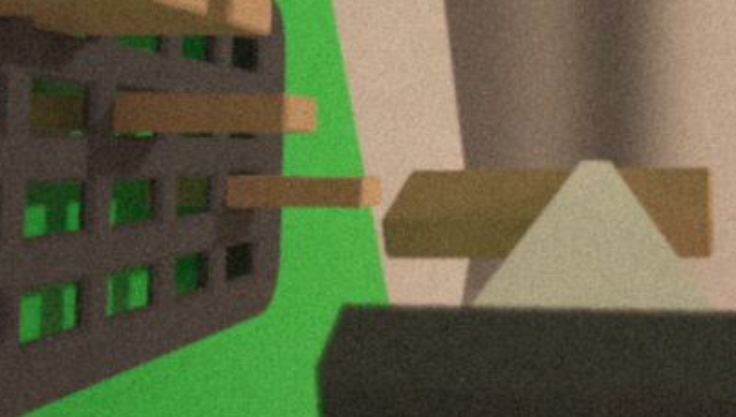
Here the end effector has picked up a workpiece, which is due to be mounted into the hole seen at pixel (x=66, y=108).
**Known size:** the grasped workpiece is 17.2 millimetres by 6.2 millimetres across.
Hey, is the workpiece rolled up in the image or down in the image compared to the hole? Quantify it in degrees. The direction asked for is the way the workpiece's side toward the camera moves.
down, 22°
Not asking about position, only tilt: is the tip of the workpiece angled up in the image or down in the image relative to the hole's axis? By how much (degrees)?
down, 1°
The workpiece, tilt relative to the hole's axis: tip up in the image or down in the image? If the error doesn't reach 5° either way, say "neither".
neither
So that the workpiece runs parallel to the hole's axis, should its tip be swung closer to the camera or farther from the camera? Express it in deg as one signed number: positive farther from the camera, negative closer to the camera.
-3
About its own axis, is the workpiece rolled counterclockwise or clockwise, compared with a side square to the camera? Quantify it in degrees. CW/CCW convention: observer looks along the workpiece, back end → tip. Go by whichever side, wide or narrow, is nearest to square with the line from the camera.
counterclockwise, 25°
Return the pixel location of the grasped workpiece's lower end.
x=397, y=212
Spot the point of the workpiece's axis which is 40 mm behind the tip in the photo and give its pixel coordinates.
x=669, y=211
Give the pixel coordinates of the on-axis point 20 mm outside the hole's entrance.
x=197, y=108
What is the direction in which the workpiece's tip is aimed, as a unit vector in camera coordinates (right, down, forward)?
[-0.99, 0.02, 0.11]
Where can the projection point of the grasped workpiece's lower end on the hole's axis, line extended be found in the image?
x=397, y=109
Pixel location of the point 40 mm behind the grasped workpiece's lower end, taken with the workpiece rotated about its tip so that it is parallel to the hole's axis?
x=669, y=214
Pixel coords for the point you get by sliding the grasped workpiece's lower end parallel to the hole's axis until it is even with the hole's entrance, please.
x=65, y=209
